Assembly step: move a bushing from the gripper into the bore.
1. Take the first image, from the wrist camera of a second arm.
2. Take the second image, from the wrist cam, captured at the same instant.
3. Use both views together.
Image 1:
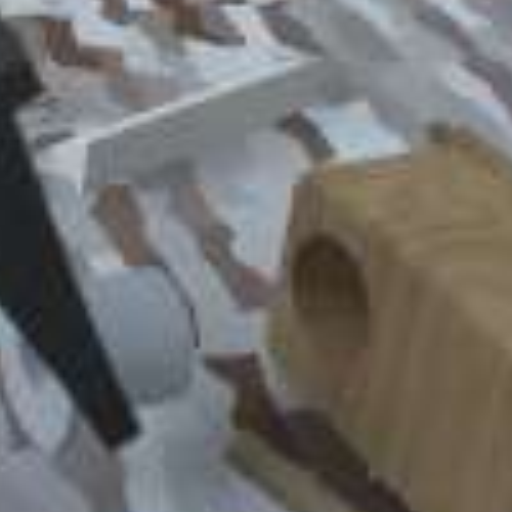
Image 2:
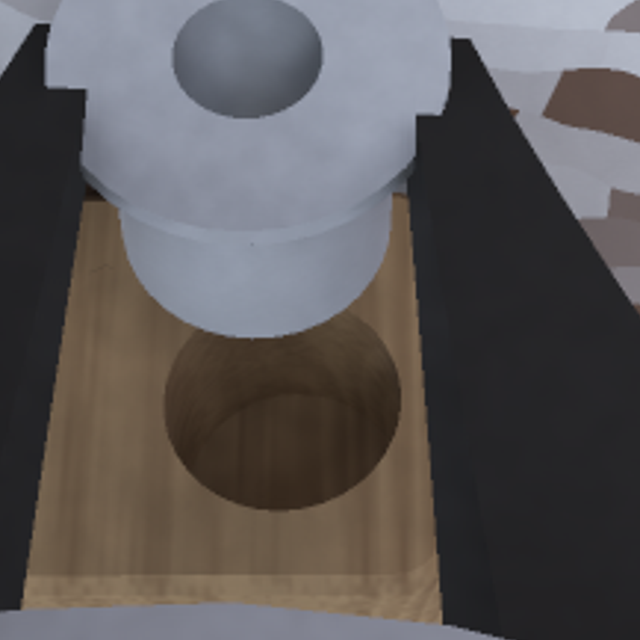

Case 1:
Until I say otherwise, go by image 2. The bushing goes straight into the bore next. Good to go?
No. Tilt the bushing's tail end 3 deg left, pivoting on its leading end. Then guide it straight in.
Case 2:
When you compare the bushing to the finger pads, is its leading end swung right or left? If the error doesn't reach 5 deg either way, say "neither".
neither
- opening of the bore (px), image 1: (329, 298)
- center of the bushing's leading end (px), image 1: (161, 333)
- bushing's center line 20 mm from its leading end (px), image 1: (54, 352)
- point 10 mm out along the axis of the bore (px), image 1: (282, 308)
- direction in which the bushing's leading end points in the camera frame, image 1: [0.94, -0.11, 0.32]
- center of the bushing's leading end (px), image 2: (256, 218)
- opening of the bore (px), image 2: (281, 399)
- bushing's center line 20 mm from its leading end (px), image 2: (249, 85)
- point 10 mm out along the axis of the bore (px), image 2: (274, 352)
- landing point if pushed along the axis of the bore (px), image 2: (283, 398)
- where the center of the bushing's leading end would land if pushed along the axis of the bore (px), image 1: (329, 298)
